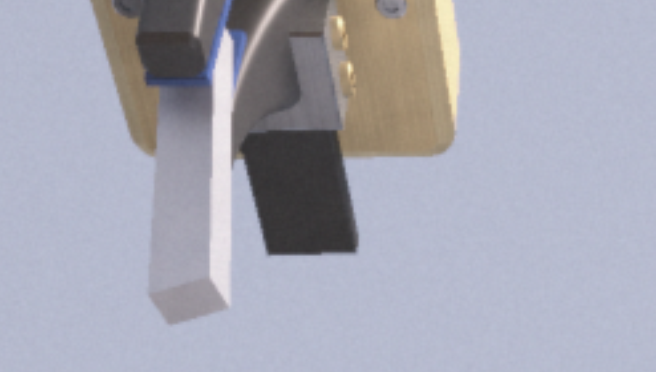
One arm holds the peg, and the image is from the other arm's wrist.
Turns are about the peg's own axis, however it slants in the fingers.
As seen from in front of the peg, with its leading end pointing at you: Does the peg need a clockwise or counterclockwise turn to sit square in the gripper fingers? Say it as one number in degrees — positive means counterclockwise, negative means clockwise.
-14
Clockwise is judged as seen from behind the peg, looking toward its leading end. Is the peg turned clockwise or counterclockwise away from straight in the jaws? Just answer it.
Clockwise
